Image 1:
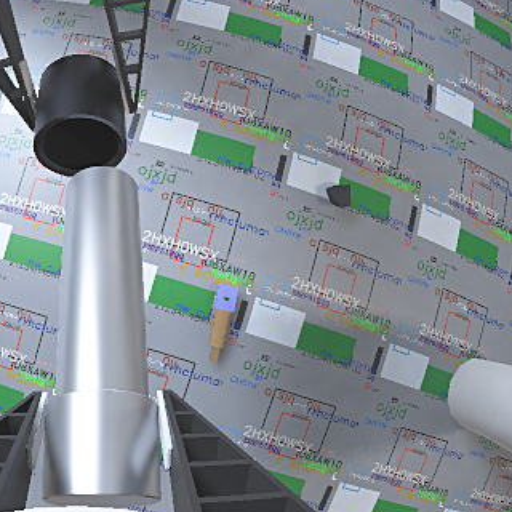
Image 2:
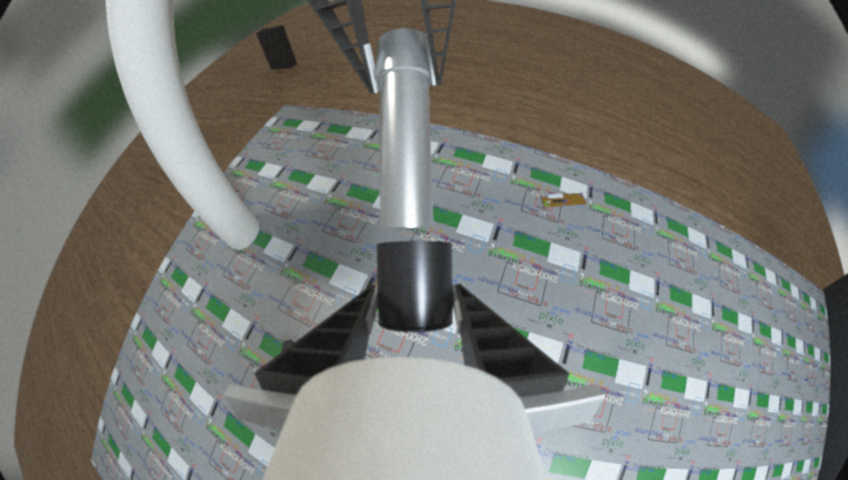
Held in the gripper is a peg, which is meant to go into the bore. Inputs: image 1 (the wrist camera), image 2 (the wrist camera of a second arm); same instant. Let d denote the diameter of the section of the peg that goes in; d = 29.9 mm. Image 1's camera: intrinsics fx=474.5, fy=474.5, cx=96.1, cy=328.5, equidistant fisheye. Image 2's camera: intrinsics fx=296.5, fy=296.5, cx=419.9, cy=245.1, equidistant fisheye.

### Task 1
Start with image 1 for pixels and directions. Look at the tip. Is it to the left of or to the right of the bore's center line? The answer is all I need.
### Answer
right

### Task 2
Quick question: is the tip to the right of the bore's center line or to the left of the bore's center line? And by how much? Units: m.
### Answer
right, 0.009 m

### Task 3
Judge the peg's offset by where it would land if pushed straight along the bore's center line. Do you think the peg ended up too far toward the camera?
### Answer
No

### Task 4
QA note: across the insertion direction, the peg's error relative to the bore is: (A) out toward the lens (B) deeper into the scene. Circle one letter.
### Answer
B

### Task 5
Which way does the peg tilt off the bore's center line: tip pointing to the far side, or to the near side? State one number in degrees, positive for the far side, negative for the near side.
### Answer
6

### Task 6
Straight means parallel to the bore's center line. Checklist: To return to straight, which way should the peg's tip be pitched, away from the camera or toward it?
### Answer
The tip should be pitched 6° toward the camera.
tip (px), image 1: [102, 192]
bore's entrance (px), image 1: [80, 148]
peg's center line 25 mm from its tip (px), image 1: [102, 238]
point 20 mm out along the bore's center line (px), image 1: [79, 186]
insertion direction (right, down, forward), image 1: [-0.01, -0.93, 0.37]
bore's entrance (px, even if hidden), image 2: [414, 244]
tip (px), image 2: [406, 227]
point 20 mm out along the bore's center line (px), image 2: [413, 204]
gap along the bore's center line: 0.011 m
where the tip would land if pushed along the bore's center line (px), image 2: [407, 246]
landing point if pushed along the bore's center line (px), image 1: [101, 172]
